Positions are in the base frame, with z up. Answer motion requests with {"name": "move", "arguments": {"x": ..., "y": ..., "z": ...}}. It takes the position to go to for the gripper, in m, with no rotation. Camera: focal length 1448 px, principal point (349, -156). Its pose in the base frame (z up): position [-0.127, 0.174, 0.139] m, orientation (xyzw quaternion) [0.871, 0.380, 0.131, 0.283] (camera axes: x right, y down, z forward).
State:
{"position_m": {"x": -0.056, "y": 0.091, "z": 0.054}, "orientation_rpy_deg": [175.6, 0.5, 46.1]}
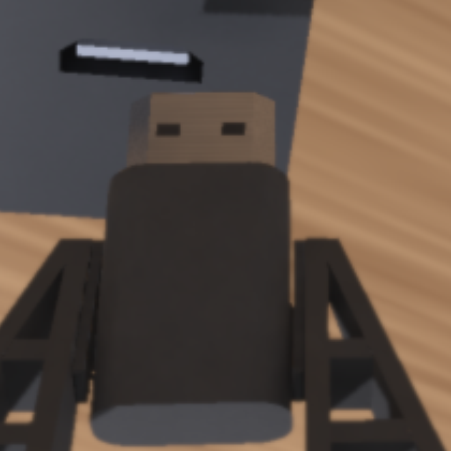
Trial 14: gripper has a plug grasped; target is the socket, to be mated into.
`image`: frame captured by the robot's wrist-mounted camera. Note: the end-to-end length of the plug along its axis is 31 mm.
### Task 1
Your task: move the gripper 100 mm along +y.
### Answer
{"name": "move", "arguments": {"x": -0.056, "y": 0.191, "z": 0.054}}
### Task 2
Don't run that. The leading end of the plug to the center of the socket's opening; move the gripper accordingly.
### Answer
{"name": "move", "arguments": {"x": -0.061, "y": 0.085, "z": 0.048}}
